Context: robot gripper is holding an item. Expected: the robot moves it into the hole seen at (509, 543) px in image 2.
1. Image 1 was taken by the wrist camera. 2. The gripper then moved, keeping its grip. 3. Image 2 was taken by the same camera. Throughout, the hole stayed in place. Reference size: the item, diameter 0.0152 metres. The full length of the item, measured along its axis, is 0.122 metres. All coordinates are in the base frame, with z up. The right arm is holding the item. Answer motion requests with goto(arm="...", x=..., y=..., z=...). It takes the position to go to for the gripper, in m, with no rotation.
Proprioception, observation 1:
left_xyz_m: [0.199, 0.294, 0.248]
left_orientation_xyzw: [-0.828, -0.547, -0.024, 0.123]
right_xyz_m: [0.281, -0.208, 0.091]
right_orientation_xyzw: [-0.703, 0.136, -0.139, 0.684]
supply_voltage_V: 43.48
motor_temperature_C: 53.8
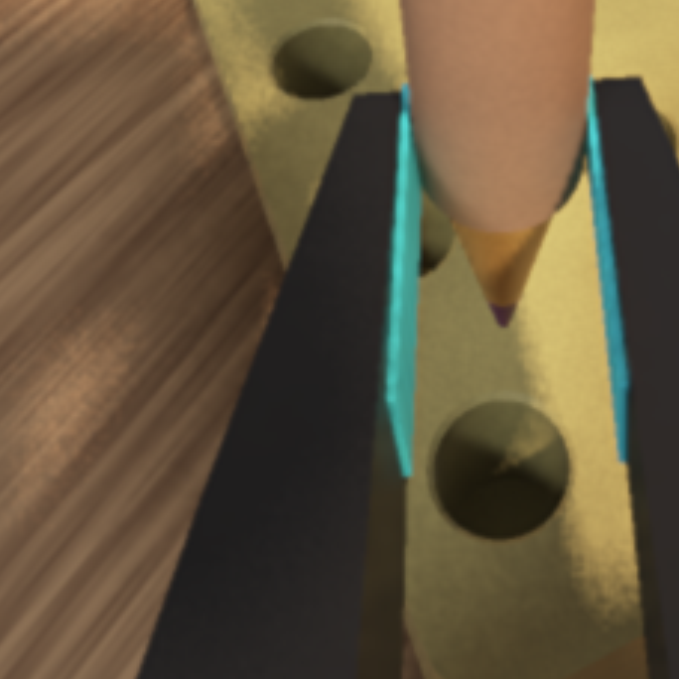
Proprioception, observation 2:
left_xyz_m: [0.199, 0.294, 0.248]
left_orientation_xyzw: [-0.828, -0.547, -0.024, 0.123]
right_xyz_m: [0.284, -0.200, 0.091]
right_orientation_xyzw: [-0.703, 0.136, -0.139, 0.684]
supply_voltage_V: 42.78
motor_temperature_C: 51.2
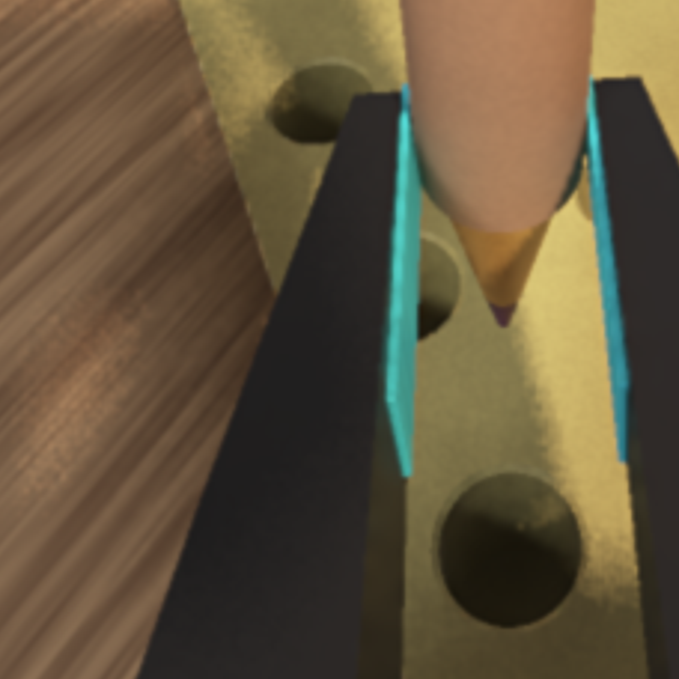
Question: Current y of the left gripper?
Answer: 0.294 m
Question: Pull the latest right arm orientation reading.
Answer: [-0.703, 0.136, -0.139, 0.684]
